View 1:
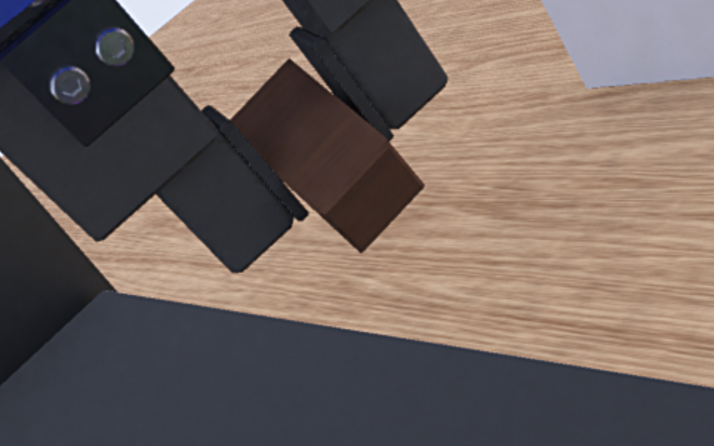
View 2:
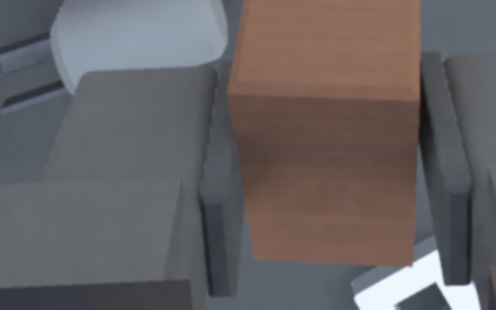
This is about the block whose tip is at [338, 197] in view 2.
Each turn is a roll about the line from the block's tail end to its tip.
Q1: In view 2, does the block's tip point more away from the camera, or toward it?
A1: away
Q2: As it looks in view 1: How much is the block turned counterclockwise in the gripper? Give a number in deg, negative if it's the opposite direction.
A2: +6
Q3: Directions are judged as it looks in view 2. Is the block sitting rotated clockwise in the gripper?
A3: yes
